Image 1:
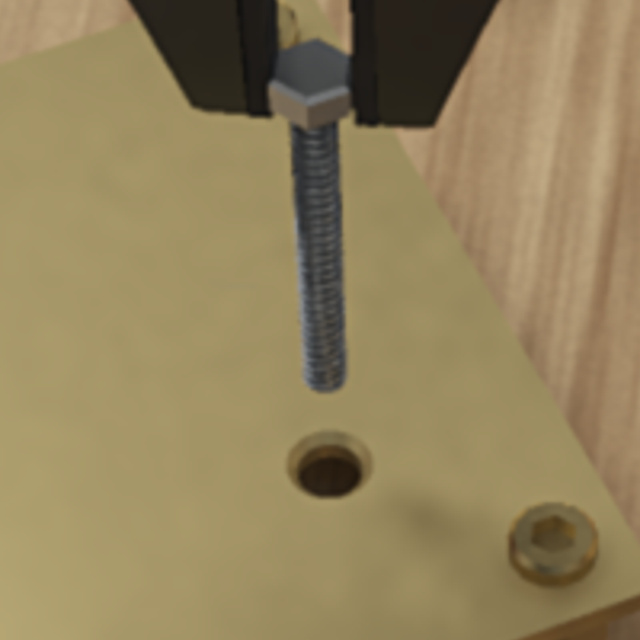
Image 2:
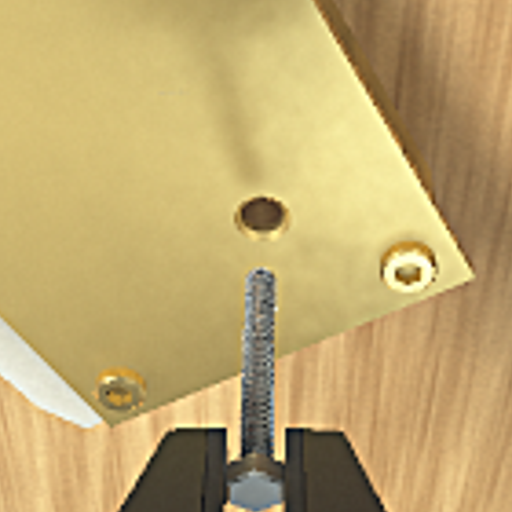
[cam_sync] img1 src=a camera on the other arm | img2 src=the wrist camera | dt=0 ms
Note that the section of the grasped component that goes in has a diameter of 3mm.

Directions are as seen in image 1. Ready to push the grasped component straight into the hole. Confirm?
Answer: Yes. It's lined up and straight, so guide it straight in.
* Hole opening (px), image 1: (329, 464)
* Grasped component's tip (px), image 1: (325, 377)
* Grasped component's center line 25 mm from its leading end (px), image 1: (313, 95)
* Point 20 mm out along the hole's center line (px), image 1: (320, 259)
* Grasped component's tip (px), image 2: (260, 278)
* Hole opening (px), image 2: (262, 219)
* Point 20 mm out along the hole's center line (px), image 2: (258, 352)
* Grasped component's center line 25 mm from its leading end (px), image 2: (255, 473)
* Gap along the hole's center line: 9.2 mm
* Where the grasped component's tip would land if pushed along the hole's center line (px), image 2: (262, 221)
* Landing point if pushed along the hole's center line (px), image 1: (329, 467)
